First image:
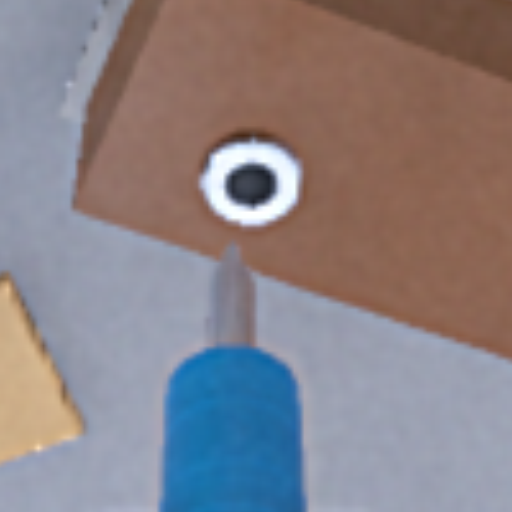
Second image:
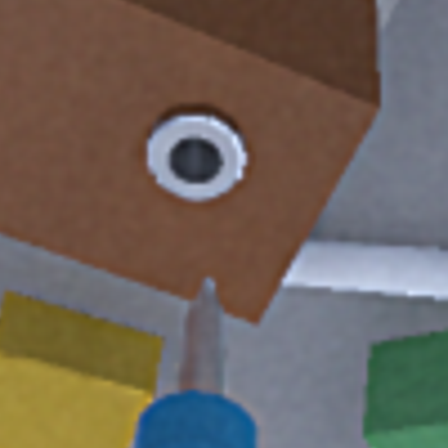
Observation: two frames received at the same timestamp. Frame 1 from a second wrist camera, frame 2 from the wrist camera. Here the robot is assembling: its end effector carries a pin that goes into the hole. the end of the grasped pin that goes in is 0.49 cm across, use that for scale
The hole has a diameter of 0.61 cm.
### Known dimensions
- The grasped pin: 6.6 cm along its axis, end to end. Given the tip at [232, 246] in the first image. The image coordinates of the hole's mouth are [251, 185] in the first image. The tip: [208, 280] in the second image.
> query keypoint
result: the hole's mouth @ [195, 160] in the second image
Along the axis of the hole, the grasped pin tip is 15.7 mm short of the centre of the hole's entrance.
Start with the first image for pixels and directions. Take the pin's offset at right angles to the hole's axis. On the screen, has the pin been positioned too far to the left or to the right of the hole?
It has been positioned too far to the left.
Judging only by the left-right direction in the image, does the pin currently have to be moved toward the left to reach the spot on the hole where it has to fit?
No
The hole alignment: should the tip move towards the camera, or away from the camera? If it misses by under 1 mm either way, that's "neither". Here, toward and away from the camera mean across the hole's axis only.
away
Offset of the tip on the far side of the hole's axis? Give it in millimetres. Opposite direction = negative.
-3
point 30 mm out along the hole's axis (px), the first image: [255, 366]
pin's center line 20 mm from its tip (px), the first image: [232, 379]
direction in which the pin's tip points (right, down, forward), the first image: [0.01, -0.59, 0.81]
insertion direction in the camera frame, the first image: [0.01, -0.59, 0.81]
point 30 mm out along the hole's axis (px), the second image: [178, 351]
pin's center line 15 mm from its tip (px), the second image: [201, 381]
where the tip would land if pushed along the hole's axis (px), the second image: [215, 187]
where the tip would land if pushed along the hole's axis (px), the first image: [231, 159]
